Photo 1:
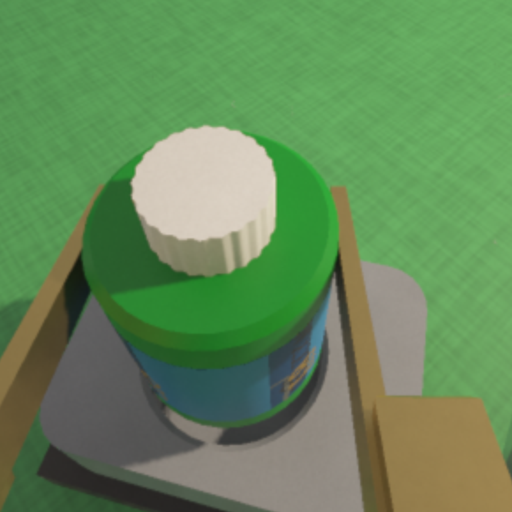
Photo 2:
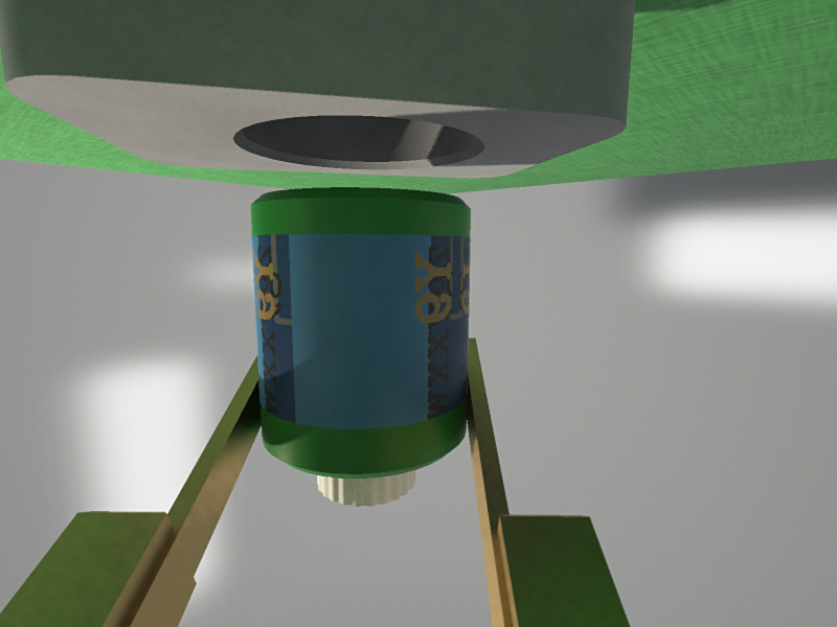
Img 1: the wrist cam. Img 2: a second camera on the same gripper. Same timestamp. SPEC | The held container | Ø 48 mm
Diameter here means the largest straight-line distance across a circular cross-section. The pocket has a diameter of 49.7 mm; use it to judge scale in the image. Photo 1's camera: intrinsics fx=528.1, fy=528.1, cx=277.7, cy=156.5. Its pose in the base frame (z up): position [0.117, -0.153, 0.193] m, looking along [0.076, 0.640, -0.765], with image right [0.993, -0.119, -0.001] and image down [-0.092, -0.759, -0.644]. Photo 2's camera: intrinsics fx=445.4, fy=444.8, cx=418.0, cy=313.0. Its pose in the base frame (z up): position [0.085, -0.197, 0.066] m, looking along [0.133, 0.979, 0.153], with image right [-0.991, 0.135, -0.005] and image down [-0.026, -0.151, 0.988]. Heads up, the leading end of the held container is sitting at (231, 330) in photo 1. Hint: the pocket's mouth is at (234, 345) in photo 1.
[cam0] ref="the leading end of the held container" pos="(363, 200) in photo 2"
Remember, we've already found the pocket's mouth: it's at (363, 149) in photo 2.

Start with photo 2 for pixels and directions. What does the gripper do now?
It's lined up and straight, so push it straight in.
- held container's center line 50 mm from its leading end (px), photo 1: (213, 231)
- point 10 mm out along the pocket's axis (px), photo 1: (231, 331)
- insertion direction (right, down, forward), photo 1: [0.00, 0.64, 0.76]
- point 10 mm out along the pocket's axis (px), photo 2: (363, 196)
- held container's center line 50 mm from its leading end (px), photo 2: (366, 413)
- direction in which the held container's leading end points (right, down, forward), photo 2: [0.00, -0.99, -0.14]
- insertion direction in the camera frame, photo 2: [0.00, -0.99, -0.15]
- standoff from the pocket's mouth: 11.0 mm
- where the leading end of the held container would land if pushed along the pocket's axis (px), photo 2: (363, 149)
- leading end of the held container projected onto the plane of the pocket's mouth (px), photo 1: (234, 346)
